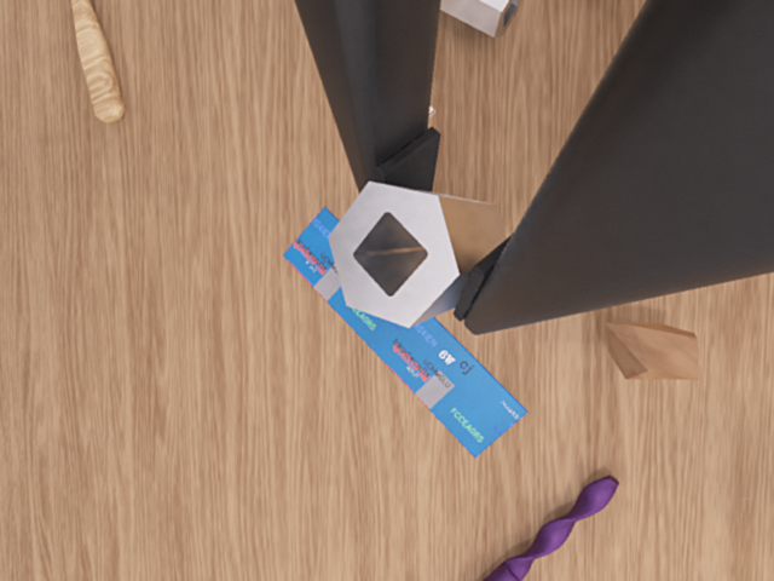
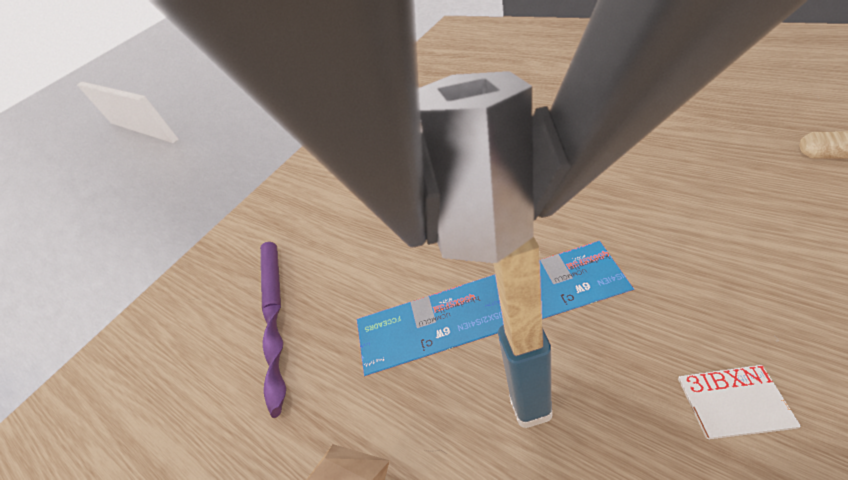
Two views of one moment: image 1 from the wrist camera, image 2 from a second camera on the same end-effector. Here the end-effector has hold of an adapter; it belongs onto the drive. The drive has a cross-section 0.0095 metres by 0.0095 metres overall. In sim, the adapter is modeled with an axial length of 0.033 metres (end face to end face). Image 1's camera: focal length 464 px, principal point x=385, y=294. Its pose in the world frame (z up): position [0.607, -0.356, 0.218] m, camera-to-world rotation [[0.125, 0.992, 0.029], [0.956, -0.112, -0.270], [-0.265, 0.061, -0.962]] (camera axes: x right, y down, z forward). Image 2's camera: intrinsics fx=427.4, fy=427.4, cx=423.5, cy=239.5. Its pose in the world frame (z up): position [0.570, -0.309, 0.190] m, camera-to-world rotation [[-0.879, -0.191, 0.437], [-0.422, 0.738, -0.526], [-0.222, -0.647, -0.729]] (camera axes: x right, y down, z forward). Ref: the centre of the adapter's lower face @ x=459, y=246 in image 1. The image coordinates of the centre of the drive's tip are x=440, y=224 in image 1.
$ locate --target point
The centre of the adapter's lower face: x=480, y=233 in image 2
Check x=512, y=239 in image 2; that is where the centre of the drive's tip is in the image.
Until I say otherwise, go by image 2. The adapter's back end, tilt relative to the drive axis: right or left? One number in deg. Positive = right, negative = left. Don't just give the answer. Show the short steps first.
Leading end at x=480, y=233
30 mm back along its center line: x=468, y=104
If it were straight, that would be at x=459, y=123
The difference has a component of 10.4 px right
At about 5.48 px/mm, that's 10.4 / 5.48 = 1.9 mm
Its back end leans asin(1.9 / 30) = 4° that way, so its leading end points left
Final answer: 4
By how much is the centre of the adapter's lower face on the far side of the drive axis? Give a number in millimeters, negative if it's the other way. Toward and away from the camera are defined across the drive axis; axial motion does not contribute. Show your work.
Leading end at x=480, y=233, drive at x=512, y=239
Gap along the axis ≈ 5.1 mm
Pushed straight on, it lands at x=483, y=247
Its miss has a component of 4.0 px to the near side
Scale that way ≈ 3.2 px/mm
Offset = 4.0 / 3.2 = 1.2 mm
Final answer: -1.2
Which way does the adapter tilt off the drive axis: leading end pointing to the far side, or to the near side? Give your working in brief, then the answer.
If it were straight, the adapter would be seen about 42° from end-on
It's seen about 55° from end-on
Its back end leans 55 - 42 = 13° to the far side, so its leading end points to the near side
Final answer: Near side
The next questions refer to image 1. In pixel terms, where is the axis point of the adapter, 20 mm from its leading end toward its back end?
x=422, y=250
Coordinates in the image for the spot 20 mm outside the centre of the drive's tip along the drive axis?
x=425, y=215
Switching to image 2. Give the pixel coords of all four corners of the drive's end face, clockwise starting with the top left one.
x=487, y=232, x=524, y=220, x=540, y=247, x=500, y=260
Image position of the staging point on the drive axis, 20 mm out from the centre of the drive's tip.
x=506, y=175
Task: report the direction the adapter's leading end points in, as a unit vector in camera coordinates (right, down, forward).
[0.15, 0.81, 0.57]
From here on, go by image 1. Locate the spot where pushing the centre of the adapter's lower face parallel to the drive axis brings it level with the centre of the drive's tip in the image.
x=462, y=247
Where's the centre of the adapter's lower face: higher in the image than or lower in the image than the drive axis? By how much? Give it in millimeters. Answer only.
5.3 mm lower
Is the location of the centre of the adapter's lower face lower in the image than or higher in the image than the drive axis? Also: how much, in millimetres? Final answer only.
5.3 mm lower
